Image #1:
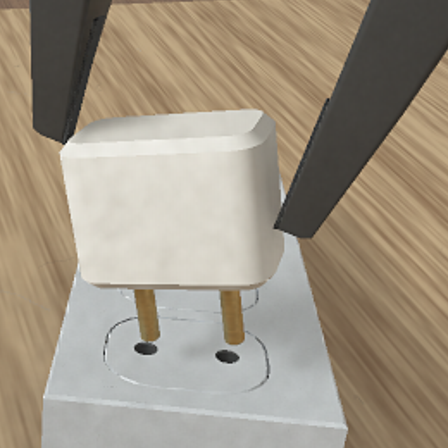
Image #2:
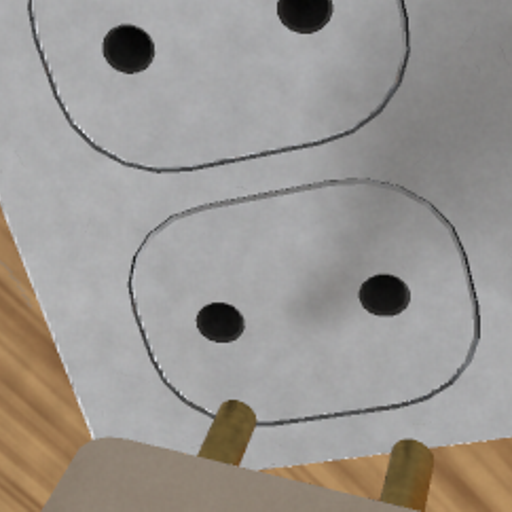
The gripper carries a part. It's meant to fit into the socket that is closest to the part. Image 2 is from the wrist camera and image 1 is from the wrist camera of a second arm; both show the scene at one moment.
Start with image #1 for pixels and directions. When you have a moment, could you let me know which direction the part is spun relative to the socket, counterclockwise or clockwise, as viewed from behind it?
Clockwise
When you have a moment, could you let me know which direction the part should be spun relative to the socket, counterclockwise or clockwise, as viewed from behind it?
Counterclockwise
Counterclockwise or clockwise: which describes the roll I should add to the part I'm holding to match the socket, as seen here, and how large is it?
Counterclockwise, 15°.
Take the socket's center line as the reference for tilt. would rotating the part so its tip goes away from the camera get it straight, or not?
yes
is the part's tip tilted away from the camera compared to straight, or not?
no
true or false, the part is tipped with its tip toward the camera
true
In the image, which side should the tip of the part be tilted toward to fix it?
Left
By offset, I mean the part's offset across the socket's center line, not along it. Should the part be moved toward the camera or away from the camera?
away from the camera
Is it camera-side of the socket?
Yes.
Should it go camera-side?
No.
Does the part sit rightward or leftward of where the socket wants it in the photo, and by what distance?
Rightward, 0.9 mm
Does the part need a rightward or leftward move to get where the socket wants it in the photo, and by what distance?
Leftward, 0.9 mm
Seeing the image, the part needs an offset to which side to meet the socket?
The left
